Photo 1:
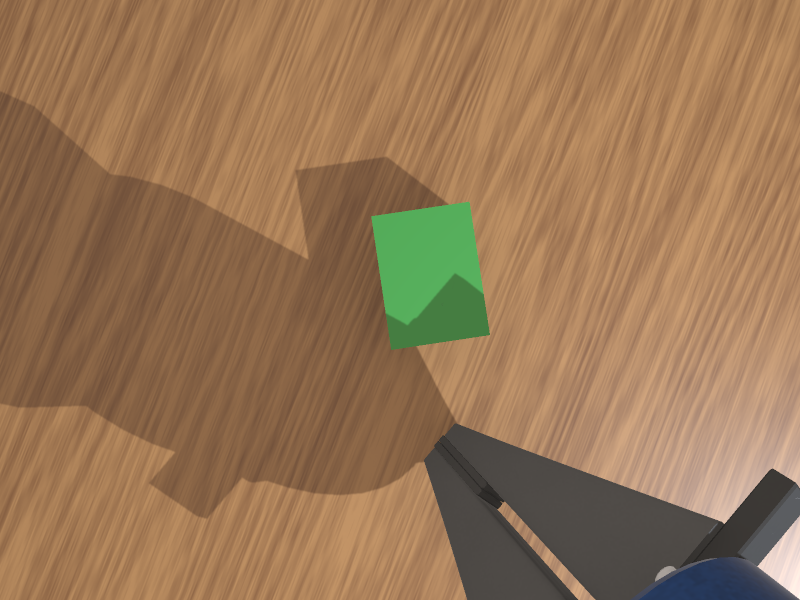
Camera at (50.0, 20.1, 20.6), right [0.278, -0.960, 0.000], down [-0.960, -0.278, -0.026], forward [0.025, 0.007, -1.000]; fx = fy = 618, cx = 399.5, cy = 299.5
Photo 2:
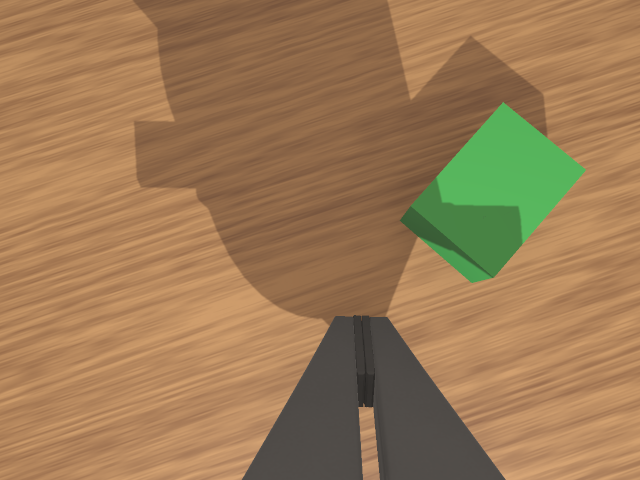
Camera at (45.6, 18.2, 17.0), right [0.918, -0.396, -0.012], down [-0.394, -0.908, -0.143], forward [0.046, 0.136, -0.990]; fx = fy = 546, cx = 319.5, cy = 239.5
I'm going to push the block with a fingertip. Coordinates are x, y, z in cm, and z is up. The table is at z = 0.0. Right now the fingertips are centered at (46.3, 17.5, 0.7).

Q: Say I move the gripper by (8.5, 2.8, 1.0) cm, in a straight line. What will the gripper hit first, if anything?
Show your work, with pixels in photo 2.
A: Path of the gripper's tip: (360, 330) to (590, 123)
Height above the table: 0.7 cm to 1.7 cm
After 2.7 cm, a finger hits the block at (456, 255).
Answer: The block
